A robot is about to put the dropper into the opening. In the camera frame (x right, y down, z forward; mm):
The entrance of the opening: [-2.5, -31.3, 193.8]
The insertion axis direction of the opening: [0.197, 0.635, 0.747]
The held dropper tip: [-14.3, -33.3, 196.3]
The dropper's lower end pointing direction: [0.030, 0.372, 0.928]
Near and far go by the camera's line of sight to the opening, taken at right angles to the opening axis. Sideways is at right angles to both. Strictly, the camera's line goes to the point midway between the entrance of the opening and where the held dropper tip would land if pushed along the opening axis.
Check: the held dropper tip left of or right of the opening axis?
left
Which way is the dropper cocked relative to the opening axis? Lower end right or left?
left
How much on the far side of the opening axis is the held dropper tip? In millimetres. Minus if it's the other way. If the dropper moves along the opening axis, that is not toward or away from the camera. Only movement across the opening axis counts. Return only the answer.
5.6
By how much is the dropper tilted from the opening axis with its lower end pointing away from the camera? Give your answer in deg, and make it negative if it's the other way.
20.2
